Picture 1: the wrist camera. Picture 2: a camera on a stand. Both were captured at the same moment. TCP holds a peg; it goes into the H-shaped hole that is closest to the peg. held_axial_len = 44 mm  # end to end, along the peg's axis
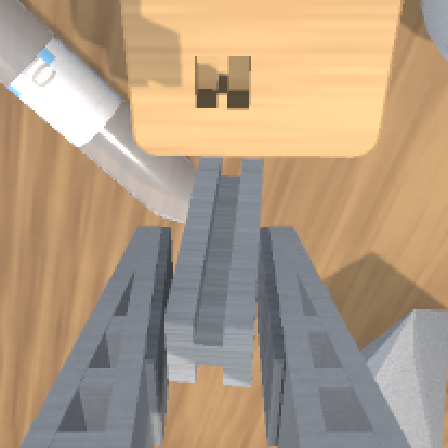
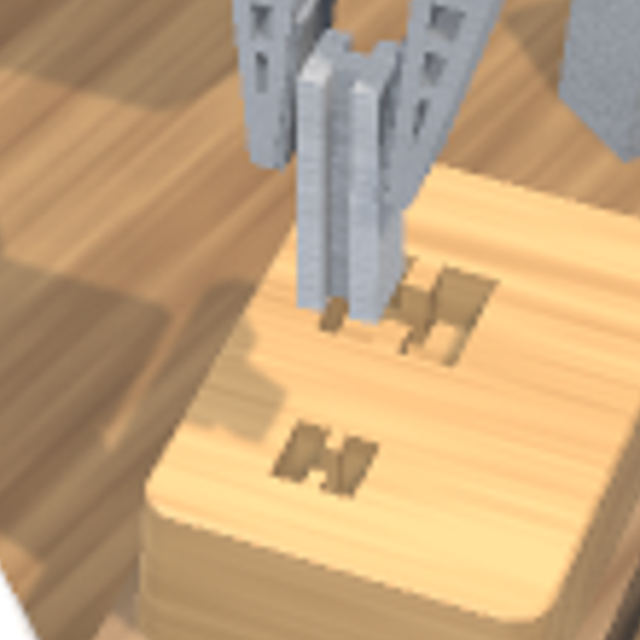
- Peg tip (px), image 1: (231, 184)
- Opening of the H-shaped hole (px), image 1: (222, 83)
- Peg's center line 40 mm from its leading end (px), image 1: (211, 336)
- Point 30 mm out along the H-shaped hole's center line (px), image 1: (220, 138)
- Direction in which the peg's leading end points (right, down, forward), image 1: [0.09, -0.59, 0.80]
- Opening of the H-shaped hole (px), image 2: (325, 459)
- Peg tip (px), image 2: (350, 289)
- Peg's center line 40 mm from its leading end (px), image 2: (351, 81)
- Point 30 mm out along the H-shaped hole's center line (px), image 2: (340, 317)
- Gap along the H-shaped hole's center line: 40 mm
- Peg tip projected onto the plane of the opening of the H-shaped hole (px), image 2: (329, 483)
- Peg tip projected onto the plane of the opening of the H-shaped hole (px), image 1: (231, 101)
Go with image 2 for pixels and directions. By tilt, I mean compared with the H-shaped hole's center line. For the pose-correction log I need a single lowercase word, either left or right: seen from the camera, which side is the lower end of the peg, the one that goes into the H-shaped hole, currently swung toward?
right
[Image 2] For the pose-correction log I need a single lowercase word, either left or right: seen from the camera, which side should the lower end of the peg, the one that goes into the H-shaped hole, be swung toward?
left
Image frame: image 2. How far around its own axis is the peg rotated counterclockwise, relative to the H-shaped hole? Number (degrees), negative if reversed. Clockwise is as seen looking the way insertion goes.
-0.2
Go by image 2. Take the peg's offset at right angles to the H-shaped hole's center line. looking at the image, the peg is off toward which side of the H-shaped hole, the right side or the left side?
the right side
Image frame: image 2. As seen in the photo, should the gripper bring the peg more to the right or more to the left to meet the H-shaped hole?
It should bring it more to the left.
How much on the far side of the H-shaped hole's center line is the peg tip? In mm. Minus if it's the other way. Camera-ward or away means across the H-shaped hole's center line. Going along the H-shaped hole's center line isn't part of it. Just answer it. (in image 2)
-5
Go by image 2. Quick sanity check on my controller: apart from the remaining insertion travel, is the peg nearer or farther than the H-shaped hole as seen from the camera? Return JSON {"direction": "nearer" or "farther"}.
{"direction": "nearer"}
